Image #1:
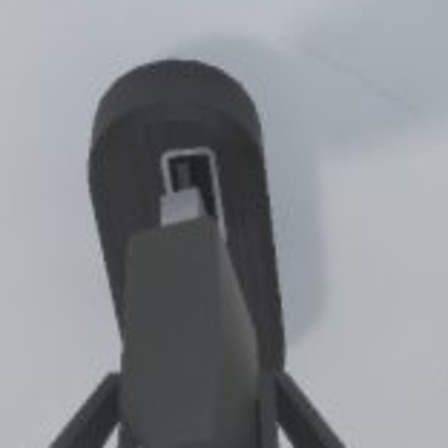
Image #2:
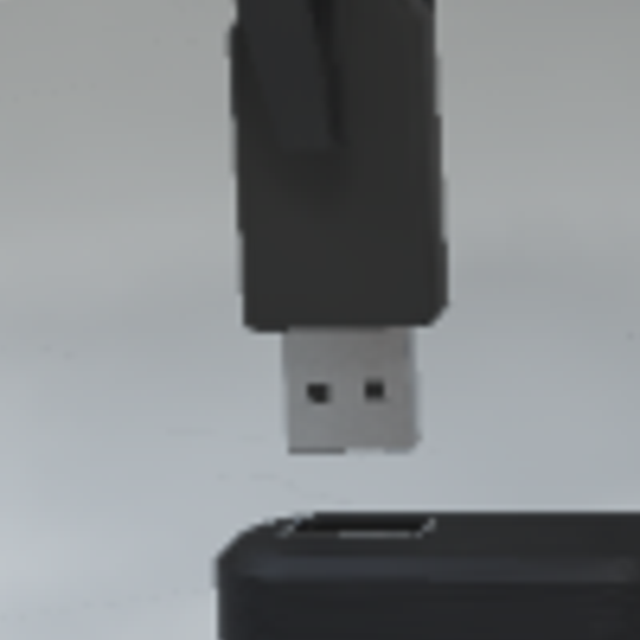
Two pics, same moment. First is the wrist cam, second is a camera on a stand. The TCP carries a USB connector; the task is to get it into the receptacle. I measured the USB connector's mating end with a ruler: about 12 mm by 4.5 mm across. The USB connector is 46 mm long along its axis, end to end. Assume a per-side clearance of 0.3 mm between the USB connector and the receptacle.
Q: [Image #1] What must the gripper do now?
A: Twist the USB connector 9° clockwise, as seen from its back end. Then push it straight in.

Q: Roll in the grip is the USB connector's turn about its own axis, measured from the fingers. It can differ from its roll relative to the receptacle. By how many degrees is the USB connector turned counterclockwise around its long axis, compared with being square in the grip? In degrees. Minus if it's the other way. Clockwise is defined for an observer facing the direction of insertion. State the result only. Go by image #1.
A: 17
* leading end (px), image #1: (193, 233)
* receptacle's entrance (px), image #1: (194, 200)
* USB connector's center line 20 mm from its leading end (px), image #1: (194, 329)
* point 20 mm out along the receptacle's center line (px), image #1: (194, 289)
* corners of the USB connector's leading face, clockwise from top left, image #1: (160, 195), (197, 185), (226, 269), (190, 278)
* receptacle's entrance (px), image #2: (357, 528)
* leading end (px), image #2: (354, 448)
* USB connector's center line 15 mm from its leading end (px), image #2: (345, 288)
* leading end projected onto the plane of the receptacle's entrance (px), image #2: (358, 529)
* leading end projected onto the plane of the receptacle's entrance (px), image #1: (193, 201)

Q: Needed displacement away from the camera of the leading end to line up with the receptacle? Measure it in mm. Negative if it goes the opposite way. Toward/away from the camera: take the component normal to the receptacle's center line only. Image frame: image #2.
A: 0.1
